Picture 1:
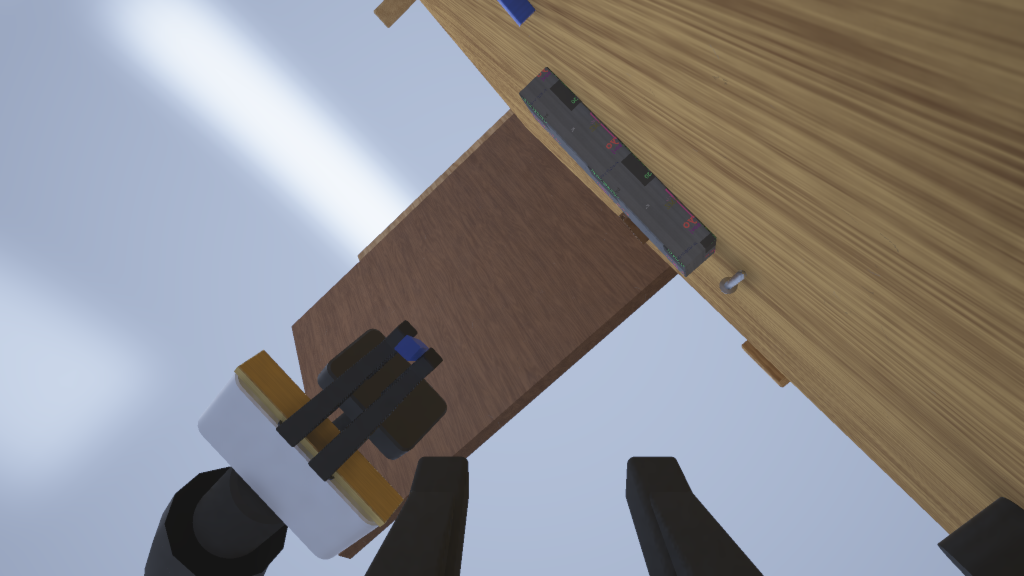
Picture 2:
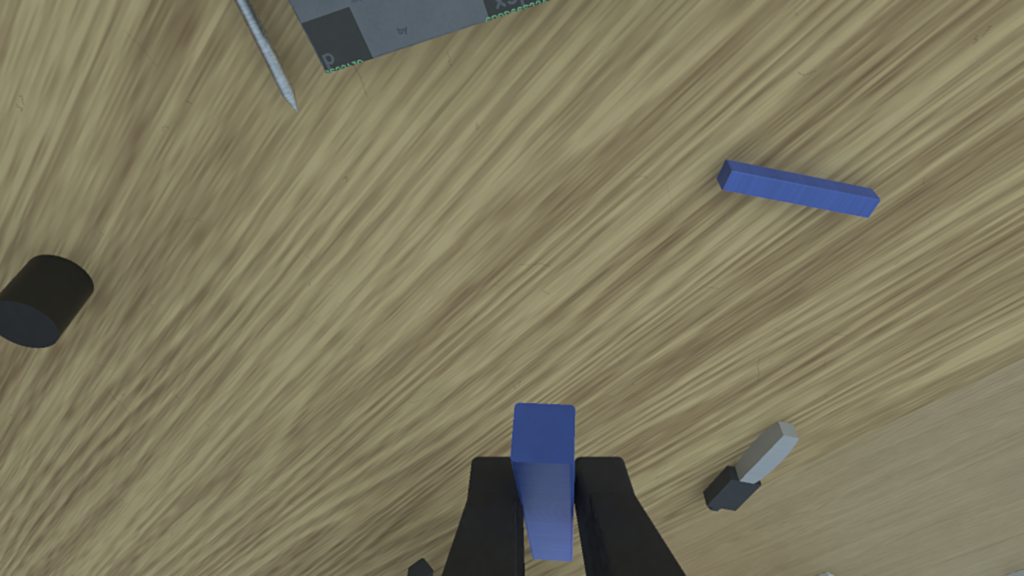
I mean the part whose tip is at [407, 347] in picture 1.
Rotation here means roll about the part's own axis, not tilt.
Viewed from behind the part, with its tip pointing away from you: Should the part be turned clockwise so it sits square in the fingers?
No
